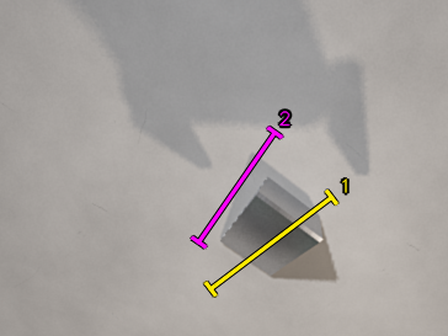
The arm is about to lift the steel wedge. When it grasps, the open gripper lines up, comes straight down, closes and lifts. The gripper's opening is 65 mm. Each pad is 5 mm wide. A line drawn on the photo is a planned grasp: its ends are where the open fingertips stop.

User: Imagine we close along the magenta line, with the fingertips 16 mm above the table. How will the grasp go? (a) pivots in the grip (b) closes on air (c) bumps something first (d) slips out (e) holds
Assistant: b
